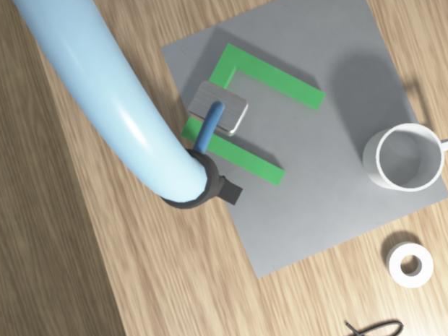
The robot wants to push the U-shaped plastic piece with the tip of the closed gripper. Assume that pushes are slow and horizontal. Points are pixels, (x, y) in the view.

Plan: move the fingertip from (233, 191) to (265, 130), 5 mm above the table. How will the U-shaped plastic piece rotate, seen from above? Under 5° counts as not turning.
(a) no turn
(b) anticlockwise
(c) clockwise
b
